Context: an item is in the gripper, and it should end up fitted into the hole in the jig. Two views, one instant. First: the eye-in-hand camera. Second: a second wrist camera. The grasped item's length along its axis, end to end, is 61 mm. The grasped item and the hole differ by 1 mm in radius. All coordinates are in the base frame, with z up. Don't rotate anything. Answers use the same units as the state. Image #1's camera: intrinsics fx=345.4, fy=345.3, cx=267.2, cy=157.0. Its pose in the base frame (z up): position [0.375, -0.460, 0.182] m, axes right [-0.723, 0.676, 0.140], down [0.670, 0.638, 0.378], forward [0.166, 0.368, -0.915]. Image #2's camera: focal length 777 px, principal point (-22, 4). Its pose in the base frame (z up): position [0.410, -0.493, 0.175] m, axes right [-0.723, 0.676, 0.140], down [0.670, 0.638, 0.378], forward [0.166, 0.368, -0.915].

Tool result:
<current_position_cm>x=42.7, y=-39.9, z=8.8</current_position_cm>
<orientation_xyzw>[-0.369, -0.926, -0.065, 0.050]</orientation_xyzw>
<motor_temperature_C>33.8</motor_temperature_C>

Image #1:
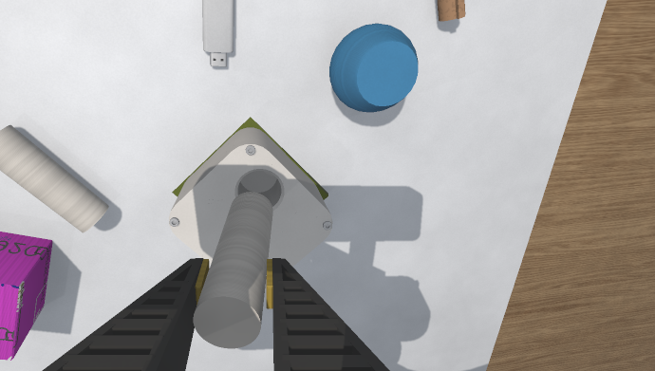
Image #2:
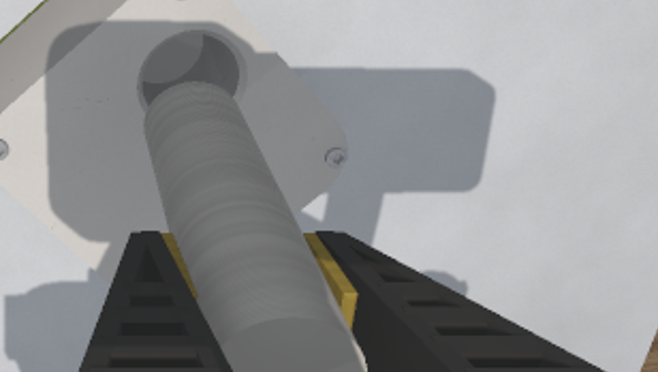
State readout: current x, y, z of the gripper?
x=42.7, y=-39.9, z=8.8
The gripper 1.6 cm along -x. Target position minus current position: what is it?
x=-1.6, y=0.0, z=0.0
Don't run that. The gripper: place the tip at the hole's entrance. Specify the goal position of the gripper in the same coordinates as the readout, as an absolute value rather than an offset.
x=42.2, y=-39.7, z=7.5
